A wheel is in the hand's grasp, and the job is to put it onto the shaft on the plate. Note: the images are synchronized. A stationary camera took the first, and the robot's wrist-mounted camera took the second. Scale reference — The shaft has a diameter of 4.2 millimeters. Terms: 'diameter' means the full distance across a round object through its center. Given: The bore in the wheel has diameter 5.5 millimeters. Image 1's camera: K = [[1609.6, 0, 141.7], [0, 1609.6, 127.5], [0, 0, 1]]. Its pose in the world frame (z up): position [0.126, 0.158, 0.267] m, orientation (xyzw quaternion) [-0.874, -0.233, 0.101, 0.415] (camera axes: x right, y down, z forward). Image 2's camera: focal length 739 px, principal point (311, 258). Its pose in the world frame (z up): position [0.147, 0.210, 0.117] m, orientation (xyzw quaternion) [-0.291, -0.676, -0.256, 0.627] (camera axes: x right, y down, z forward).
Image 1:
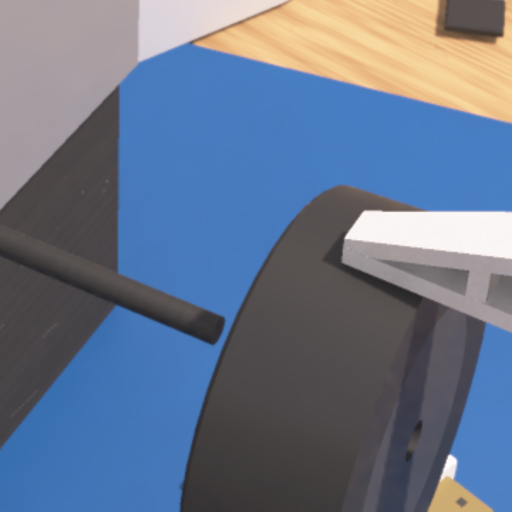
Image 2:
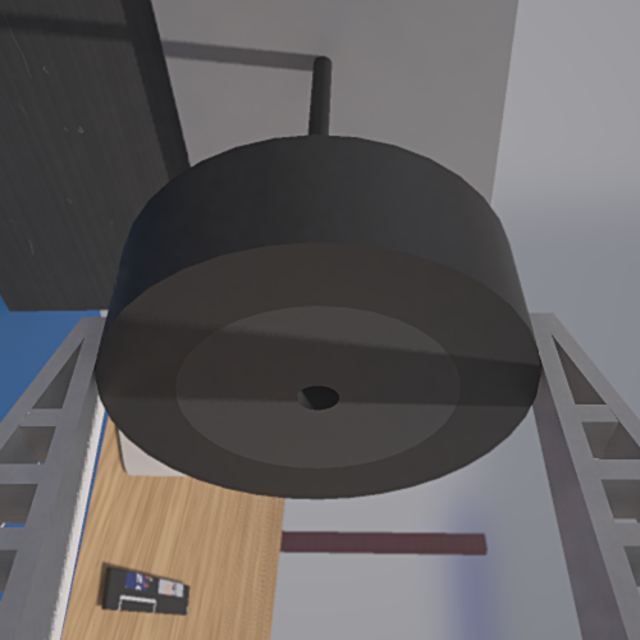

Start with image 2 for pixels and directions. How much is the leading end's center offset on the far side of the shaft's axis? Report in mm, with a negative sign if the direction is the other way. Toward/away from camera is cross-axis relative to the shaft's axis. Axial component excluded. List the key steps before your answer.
Image 2: leading end at (316, 287), shaft at (310, 262)
Image 1: leading end at (276, 387), shaft at (218, 331)
Let g be the gap along the axis, d the offset away from image 2's camera, and s the offset to the right in image 2
s ≈ 1.2 mm
In image 2 it looks 3.7 mm out along the axis: 0.72 g + 0.7 d = 3.7
In image 1 it looks 9.7 mm out along the axis: 0.96 g + 0.21 d - 0.19 s = 9.7
Solving: g = 11.9 mm, d = -6.9 mm
Answer: -6.9

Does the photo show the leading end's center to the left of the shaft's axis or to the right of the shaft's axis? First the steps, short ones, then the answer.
Leading end at (316, 287), shaft at (310, 262)
Gap along the axis ≈ 12.0 mm
Pushed straight on, it lands at (319, 231)
Its miss has a component of 7.7 px to the right
Scale that way ≈ 6.24 px/mm
Offset = 7.7 / 6.24 = 1.2 mm
Answer: Right

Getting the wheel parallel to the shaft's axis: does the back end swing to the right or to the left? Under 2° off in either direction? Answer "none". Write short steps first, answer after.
Leading end at (316, 287)
10 mm back along its center line: (317, 342)
If it were straight, that would be at (313, 342)
The difference has a component of 3.4 px to the right
At about 7.34 px/mm, that's 3.4 / 7.34 = 0.5 mm
Its back end leans asin(0.5 / 10) = 3° that way, so its leading end points to the left
Answer: Left

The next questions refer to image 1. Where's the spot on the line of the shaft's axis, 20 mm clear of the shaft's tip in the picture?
(353, 387)

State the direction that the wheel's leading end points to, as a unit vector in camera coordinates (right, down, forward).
[-0.87, -0.28, 0.40]

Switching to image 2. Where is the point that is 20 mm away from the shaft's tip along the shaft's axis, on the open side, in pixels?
(303, 361)

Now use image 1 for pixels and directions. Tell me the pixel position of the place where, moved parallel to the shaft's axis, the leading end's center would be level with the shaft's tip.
(195, 353)

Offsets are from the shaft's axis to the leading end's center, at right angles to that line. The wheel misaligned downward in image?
Yes

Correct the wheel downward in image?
No

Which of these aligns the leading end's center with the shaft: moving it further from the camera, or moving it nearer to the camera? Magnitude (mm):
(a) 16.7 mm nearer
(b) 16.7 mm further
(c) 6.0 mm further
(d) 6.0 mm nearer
c

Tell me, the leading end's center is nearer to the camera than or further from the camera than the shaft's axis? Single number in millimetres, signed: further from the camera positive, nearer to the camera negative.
-6.0
